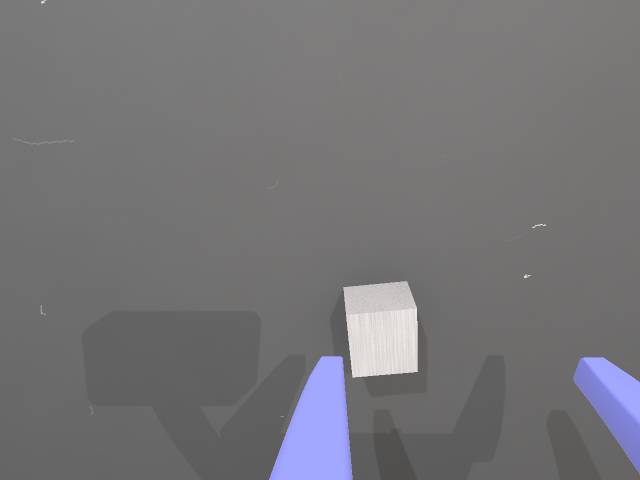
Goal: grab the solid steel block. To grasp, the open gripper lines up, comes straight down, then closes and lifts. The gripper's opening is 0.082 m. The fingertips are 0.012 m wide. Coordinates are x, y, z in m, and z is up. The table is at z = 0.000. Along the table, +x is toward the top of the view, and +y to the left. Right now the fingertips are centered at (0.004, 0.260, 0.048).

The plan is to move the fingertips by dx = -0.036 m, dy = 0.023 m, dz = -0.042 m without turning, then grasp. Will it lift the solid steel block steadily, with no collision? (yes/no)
no

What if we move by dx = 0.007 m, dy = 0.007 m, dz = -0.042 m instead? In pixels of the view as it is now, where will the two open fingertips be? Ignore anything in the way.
(321, 287) and (510, 288)

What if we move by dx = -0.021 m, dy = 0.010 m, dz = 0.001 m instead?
(315, 412) and (537, 413)
